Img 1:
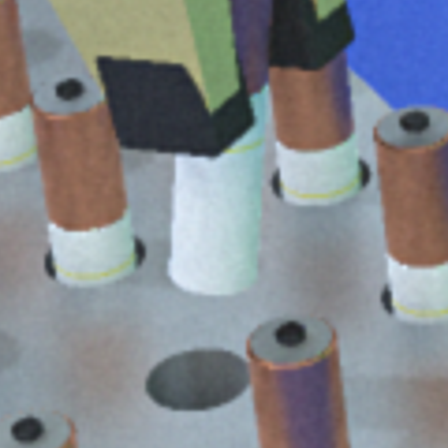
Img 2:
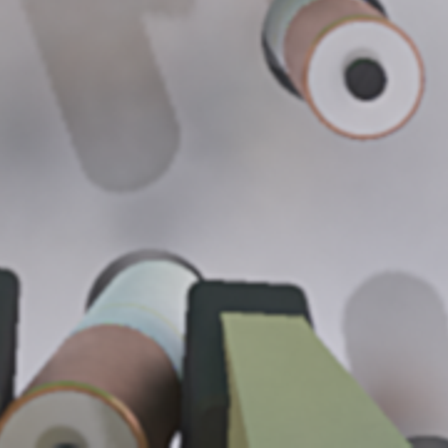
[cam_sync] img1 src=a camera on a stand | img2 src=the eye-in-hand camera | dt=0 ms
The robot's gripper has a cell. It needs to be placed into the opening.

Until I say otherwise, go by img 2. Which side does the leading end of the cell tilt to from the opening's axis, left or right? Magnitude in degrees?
Right, 8°
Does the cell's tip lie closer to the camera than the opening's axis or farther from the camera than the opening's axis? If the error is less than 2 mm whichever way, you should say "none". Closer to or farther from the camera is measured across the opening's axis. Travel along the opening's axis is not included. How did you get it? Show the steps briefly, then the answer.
Img 2: leading end at (158, 321), opening at (150, 317)
Img 1: leading end at (213, 276), opening at (198, 379)
Let g be the gap along the axis, d the offset away from img 2's camera, and s the offset to the right in img 2
s ≈ 0.7 mm
In img 2 it looks 0.4 mm out along the axis: 0.29 g + 0.96 d - 0.01 s = 0.4
In img 1 it looks 12.0 mm out along the axis: 0.82 g + 0.32 d - 0.47 s = 12.0
Solving: g = 16.9 mm, d = -4.7 mm
=> Closer
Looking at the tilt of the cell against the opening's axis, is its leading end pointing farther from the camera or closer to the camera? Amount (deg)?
Farther, 6°
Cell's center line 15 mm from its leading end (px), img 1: (219, 165)
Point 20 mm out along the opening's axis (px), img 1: (179, 243)
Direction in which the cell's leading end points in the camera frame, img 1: [-0.06, 0.92, 0.38]
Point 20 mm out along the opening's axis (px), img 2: (153, 389)
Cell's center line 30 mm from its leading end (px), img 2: (103, 412)
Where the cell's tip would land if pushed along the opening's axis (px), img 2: (154, 268)
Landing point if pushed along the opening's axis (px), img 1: (228, 390)
